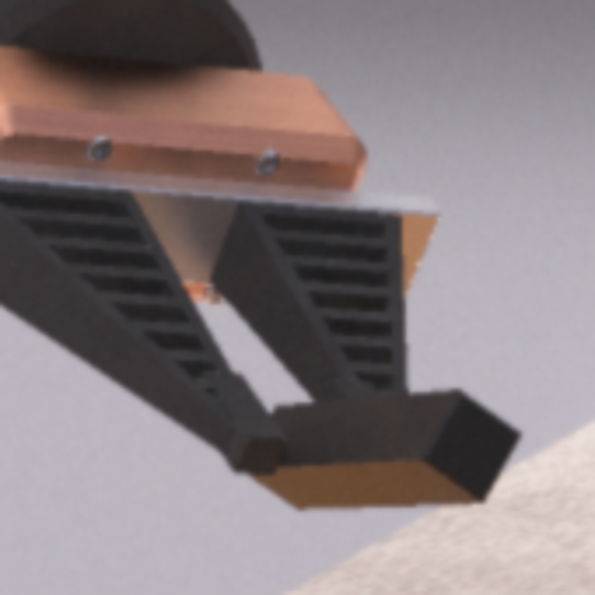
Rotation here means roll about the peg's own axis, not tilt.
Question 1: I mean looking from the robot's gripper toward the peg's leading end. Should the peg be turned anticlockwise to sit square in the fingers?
no
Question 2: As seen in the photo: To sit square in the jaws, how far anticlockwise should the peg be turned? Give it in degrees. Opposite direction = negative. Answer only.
29.5
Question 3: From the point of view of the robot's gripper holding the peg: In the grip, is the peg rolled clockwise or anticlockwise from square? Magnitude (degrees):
29.5° anticlockwise
